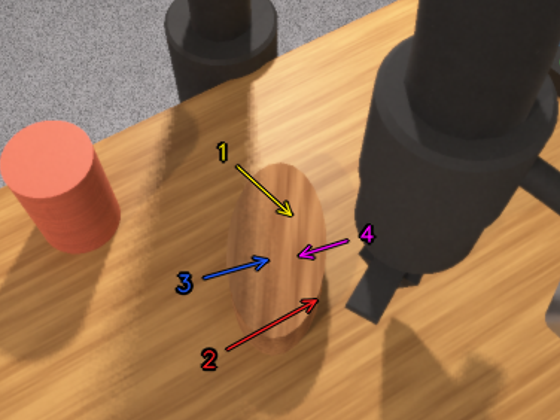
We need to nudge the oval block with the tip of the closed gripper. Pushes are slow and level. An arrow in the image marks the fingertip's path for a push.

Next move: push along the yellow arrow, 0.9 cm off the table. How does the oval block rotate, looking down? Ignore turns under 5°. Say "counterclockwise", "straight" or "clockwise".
clockwise
